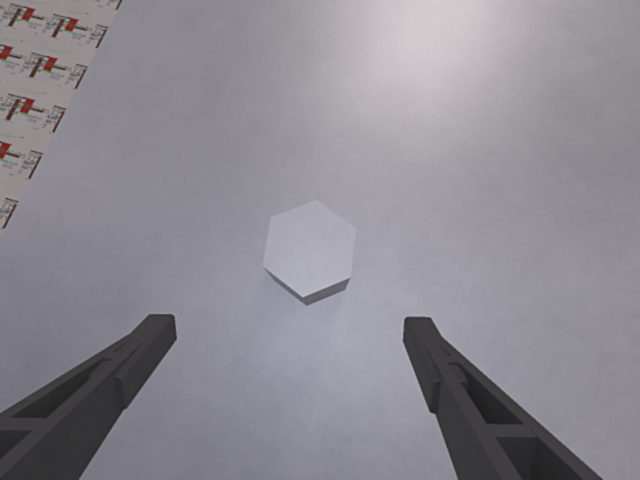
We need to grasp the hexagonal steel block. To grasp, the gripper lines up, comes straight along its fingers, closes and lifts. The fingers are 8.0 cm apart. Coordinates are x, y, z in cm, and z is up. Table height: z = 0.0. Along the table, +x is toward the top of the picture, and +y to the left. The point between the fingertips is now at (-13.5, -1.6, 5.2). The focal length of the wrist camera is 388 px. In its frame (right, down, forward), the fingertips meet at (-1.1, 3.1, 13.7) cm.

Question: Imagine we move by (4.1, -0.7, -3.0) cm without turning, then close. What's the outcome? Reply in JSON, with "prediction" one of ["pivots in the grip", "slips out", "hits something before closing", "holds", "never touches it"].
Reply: {"prediction": "holds"}

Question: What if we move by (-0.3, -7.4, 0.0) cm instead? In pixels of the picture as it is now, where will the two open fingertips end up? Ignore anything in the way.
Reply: (387, 336) and (616, 339)

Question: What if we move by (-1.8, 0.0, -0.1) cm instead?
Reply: (173, 380) and (405, 383)
